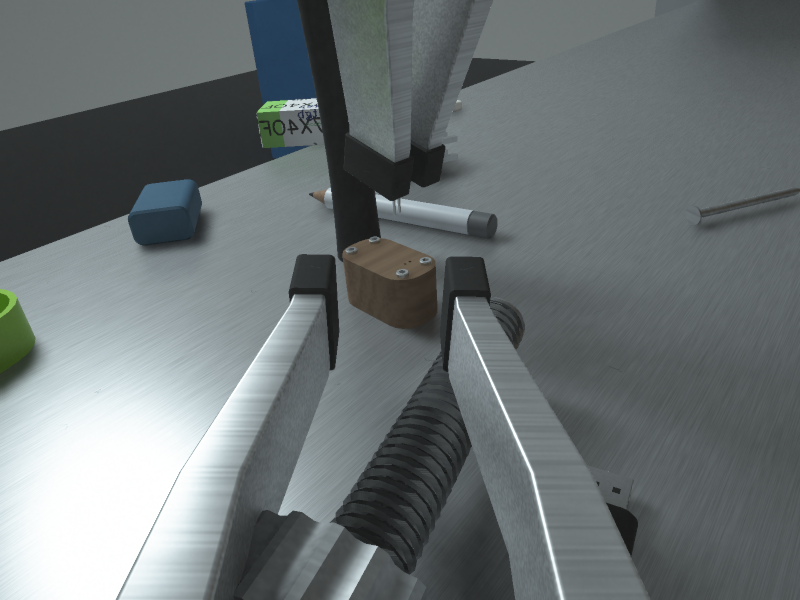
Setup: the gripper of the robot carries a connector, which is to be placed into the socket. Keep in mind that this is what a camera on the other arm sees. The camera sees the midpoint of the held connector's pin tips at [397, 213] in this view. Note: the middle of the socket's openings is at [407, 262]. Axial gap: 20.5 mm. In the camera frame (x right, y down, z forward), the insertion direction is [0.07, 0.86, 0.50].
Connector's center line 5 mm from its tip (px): [396, 201]
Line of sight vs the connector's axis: 62.9°
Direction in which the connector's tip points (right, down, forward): [0.05, 0.82, 0.57]
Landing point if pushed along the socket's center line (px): [401, 261]
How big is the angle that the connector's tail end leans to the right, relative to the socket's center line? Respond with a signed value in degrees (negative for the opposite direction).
0.7
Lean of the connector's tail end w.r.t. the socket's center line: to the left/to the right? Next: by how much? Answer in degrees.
0.7° right
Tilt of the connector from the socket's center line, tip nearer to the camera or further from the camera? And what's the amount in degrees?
Can't tell exactly from this view: somewhere between 11.0° nearer and 21.0° further. A closer look or another angle would help.
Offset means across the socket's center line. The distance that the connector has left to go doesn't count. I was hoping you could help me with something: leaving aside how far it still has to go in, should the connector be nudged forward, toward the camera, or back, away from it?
forward
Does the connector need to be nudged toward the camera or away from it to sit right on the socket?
Toward it
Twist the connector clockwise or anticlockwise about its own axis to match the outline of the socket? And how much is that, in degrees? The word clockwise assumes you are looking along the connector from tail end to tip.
Unclear from this view: somewhere between 40.0° clockwise and 14.0° anticlockwise. I'd look again from closer, or from another side.
